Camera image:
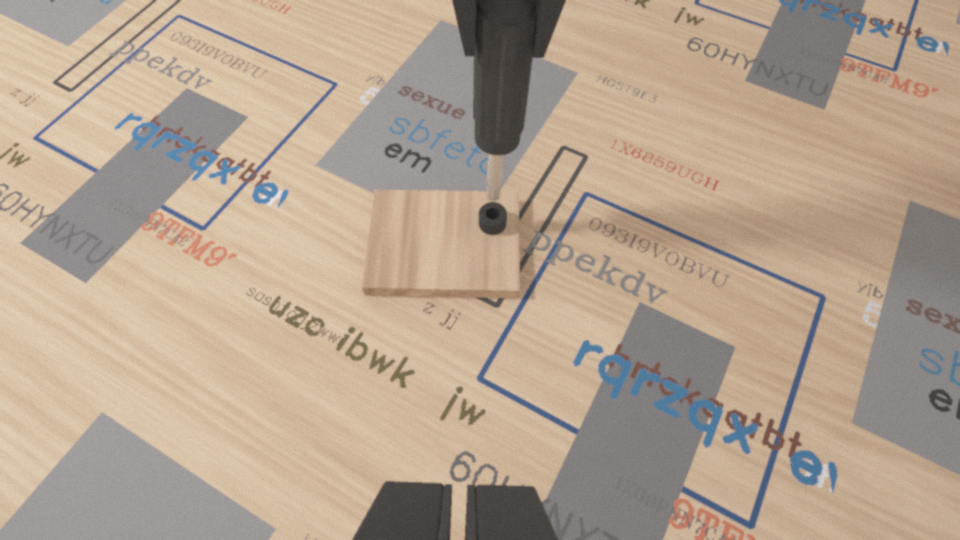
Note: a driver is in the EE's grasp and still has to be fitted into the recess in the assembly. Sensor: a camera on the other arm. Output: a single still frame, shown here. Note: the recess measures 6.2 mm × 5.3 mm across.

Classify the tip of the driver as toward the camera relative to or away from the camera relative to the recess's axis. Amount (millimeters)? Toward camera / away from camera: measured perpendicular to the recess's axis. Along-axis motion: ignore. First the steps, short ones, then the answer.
Tip at (493, 196), recess at (492, 213)
Gap along the axis ≈ 6.5 mm
Pushed straight in, it lands at (493, 206)
Its miss has a component of 7.3 px away from the camera
Scale that way ≈ 2.1 px/mm
Offset = 7.3 / 2.1 = 3.5 mm
Answer: Away, 3.5 mm

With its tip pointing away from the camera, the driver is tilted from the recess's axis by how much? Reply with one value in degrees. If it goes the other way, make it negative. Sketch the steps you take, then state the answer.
Tip at (493, 196)
50 mm back along its center line: (499, 103)
If it were straight, that would be at (495, 104)
The difference has a component of 1.3 px away from the camera
At about 2.39 px/mm, that's 1.3 / 2.39 = 0.5 mm
Its back end leans asin(0.5 / 50) = 1° that way, so its tip points toward the camera
Answer: -1

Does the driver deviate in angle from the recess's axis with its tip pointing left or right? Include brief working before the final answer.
Tip at (493, 196)
50 mm back along its center line: (499, 103)
If it were straight, that would be at (495, 104)
The difference has a component of 4.5 px right
At about 3.19 px/mm, that's 4.5 / 3.19 = 1.4 mm
Its back end leans asin(1.4 / 50) = 2° that way, so its tip points left
Answer: Left

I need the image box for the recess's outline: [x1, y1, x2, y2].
[486, 207, 499, 219]

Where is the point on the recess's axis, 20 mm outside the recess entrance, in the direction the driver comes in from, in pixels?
(493, 183)

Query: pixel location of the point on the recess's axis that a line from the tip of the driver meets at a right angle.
(492, 204)
